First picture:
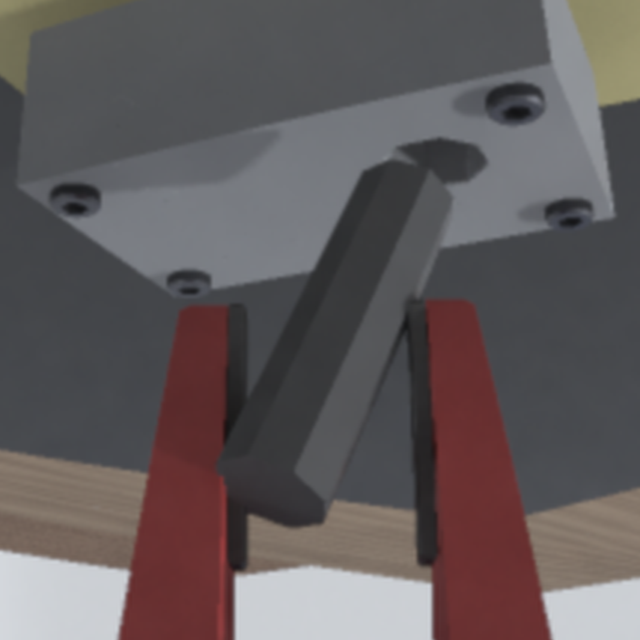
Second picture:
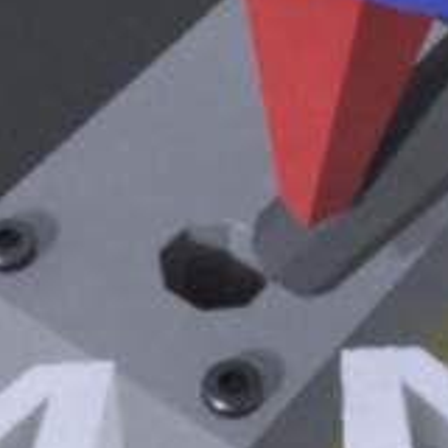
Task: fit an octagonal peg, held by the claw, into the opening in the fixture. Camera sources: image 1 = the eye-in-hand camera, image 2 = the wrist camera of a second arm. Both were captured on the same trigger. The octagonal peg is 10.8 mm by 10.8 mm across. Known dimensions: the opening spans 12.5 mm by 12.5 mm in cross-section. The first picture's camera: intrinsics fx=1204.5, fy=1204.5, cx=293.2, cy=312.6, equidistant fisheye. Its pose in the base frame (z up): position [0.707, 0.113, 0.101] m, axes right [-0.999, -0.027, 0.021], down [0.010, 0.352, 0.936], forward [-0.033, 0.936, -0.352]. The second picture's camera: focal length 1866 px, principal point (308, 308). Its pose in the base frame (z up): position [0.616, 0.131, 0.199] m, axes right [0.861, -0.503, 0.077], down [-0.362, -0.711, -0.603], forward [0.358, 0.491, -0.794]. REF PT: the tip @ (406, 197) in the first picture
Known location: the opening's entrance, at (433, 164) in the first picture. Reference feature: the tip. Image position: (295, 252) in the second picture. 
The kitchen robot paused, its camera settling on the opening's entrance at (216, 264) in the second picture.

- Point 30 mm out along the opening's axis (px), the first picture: (450, 399)
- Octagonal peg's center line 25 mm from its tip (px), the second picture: (431, 129)
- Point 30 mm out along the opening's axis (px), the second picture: (228, 78)
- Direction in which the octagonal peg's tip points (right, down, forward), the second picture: [-0.55, 0.47, 0.70]
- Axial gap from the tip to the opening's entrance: 8.6 mm
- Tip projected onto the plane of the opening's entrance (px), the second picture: (289, 300)
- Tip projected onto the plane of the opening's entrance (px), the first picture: (402, 131)
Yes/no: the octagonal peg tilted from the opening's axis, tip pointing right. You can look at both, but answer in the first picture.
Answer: Yes
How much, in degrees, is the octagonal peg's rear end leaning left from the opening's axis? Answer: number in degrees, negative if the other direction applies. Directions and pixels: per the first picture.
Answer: 20
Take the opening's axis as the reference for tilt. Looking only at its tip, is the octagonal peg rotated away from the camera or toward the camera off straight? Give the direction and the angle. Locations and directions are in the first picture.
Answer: Away from the camera, 21°
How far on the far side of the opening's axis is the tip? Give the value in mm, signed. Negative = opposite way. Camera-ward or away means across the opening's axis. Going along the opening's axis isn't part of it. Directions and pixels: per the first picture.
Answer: -8.9
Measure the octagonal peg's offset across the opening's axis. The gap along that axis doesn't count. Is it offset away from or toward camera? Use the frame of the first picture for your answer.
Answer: Toward
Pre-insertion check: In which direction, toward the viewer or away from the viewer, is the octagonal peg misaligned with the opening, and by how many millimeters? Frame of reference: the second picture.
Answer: Toward the viewer, 4.3 mm
